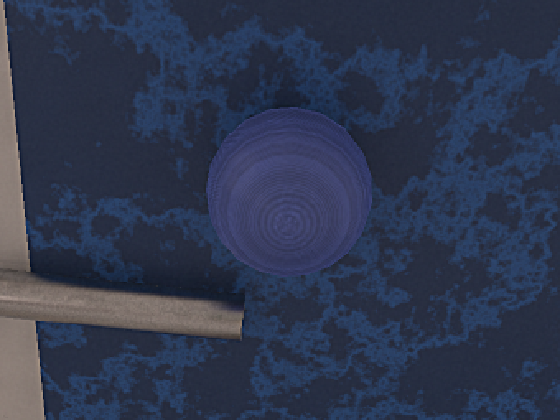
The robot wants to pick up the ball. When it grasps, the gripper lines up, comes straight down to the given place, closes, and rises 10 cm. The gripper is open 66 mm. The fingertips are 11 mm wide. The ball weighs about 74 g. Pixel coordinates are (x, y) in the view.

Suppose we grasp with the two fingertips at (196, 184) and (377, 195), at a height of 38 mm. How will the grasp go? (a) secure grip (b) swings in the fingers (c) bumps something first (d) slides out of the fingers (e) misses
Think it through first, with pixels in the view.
Way in: clear.
The fingers overlap it by 24 mm from their tips.
Width at the pads: 59 mm
Once gripped, the pads press on it about 10° from head-on.
Weight: about 74 g
Center of mass: (289, 194), 4 mm horizontally from the middle of where it's gripped
The pads can hold that.
Answer: a
